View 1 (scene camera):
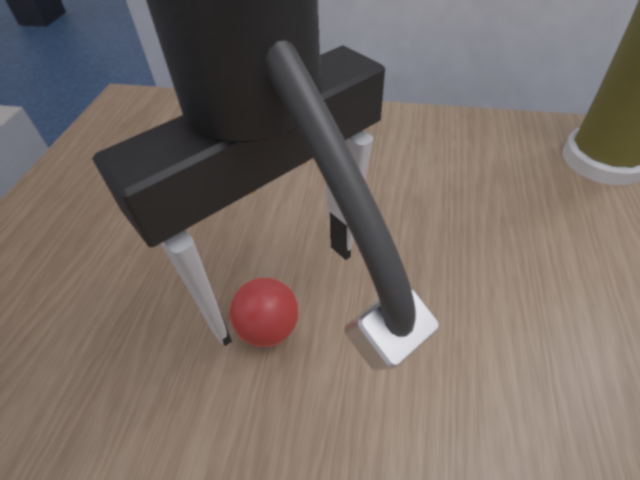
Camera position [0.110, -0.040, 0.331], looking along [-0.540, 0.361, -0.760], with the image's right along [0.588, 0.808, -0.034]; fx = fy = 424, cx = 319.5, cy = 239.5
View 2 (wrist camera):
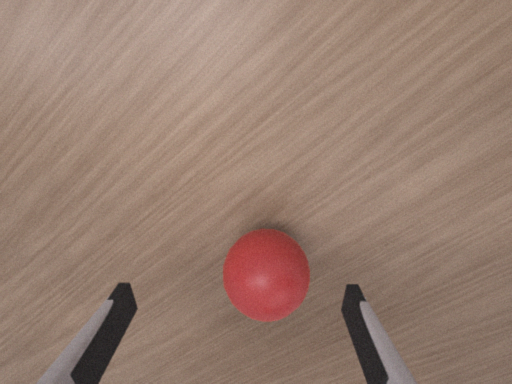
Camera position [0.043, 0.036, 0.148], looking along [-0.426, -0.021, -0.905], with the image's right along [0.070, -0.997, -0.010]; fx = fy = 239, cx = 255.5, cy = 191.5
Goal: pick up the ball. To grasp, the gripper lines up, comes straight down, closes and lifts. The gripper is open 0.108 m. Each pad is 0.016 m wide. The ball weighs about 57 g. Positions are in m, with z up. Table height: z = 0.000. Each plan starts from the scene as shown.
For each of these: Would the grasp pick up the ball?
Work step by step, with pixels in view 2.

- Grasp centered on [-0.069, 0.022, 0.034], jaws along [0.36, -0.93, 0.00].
Open fingertips: [188, 294] and [353, 258]
Their height above the table: 0.034 m
Way in: clear.
The fingers overlap it by 0.023 m from their tips.
Width at the pads: 0.054 m
Once gripped, the pads press on it about 10° from head-on.
Weight: about 57 g
Center of mass: [266, 272], 0.001 m horizontally from the middle of where it's gripped
The pads can hold that.
Answer: Yes.

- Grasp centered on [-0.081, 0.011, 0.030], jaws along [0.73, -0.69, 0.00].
Open fingertips: [224, 323] and [349, 243]
Their height above the table: 0.030 m
Way in: clear.
The fingers overlap it by 0.025 m from their tips.
Width at the pads: 0.054 m
Once gripped, the pads press on it about 15° from head-on.
Weight: about 57 g
Center of mass: [266, 272], 0.015 m horizontally from the middle of where it's gripped
The pads can hold that.
Answer: Yes.

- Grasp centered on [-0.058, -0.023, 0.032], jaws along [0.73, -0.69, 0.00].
Open fingertips: [274, 305] and [421, 215]
Their height above the table: 0.032 m
Way in: a finger hits the ball at [265, 319].
Answer: No.

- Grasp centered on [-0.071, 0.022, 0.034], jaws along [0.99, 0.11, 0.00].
Open fingertips: [264, 205] and [268, 334]
Their height above the table: 0.034 m
Way in: clear.
The fingers overlap it by 0.023 m from their tips.
Width at the pads: 0.054 m
Once gripped, the pads press on it about 10° from head-on.
Weight: about 57 g
Center of mass: [266, 272], 0.001 m horizontally from the middle of where it's gripped
The pads can hold that.
Answer: Yes.

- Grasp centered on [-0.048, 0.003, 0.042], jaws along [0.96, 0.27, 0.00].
Open fingertips: [290, 174] and [314, 323]
Their height above the table: 0.042 m
Way in: clear.
The fingers overlap it by 0.009 m from their tips.
They only catch its edge, so the first finger pushes it aside.
Answer: No.

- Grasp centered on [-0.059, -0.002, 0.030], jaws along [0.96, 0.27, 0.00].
Open fingertips: [293, 185] and [314, 318]
Their height above the table: 0.030 m
Way in: clear.
The fingers overlap it by 0.020 m from their tips.
They meet a corner or a slope.
That's too steep for friction to hold.
Answer: No.

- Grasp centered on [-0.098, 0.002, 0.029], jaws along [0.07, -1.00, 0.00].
Open fingertips: [214, 303] and [368, 304]
Their height above the table: 0.029 m
Way in: clear.
The fingers overlap it by 0.018 m from their tips.
They only catch its edge, so the first finger pushes it aside.
Answer: No.

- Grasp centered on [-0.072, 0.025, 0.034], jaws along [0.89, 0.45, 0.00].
Open fingertips: [225, 211] and [290, 331]
Their height above the table: 0.034 m
Way in: clear.
The fingers overlap it by 0.023 m from their tips.
Width at the pads: 0.054 m
Once gripped, the pads press on it about 10° from head-on.
Weight: about 57 g
Center of mass: [266, 272], 0.003 m horizontally from the middle of where it's gripped
The pads can hold that.
Answer: Yes.
